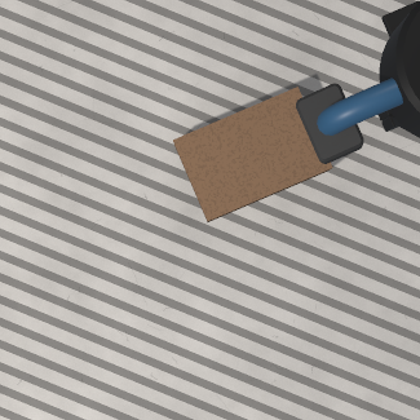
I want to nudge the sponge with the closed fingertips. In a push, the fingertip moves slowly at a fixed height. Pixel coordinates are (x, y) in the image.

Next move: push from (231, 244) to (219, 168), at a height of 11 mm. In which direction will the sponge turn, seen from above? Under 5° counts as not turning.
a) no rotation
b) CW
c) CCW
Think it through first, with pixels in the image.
In the image, it goes mostly up.
The center of mass is at (251, 156).
The push's line passes left of the center of mass.
Pushing up, left of the center of mass, turns it clockwise.
Answer: b
